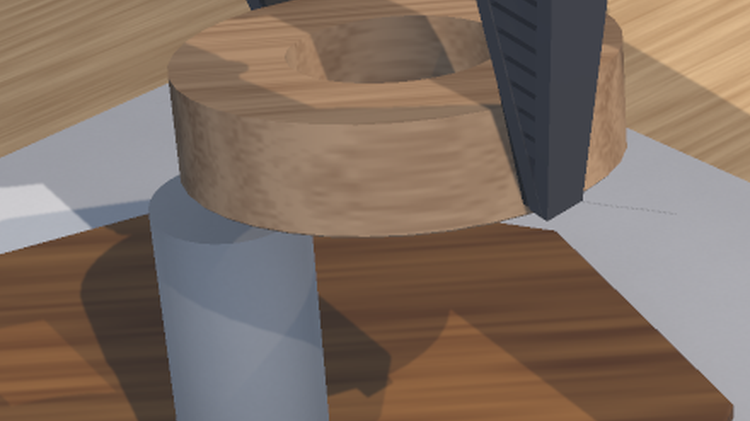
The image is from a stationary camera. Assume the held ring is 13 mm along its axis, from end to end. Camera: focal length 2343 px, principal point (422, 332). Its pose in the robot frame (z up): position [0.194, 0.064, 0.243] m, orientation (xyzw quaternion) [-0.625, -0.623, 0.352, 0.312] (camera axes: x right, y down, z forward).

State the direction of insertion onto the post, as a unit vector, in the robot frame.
[0.00, 0.00, -1.00]
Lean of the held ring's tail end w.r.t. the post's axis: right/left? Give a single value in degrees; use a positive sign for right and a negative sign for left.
0
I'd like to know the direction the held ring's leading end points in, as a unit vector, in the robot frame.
[0.17, 0.03, -0.99]
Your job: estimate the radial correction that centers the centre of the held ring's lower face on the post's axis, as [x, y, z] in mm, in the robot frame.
[-17.2, -24.5, 0.0]
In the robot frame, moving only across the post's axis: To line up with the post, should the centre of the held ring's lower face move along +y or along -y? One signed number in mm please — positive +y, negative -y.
-24.5
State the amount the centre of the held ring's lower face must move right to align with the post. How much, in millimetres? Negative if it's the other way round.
-22.5
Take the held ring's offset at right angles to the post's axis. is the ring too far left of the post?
no
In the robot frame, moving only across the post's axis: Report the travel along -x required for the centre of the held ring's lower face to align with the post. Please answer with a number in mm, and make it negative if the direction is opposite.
+17.2
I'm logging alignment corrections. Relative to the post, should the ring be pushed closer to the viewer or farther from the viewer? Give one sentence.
It should be pushed farther from the viewer.
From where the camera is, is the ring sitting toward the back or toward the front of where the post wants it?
front
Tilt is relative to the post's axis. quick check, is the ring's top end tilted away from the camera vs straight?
yes
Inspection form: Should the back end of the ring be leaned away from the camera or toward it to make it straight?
The back end should be leaned 10° toward the camera.
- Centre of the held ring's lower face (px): (403, 153)
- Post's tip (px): (228, 201)
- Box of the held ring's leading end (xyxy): [180, 82, 626, 238]
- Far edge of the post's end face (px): (227, 162)
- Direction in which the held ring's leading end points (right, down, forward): [0.07, 0.91, 0.41]
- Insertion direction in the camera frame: [0.05, 0.83, 0.56]
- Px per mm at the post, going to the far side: 3.8
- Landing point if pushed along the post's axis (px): (410, 266)
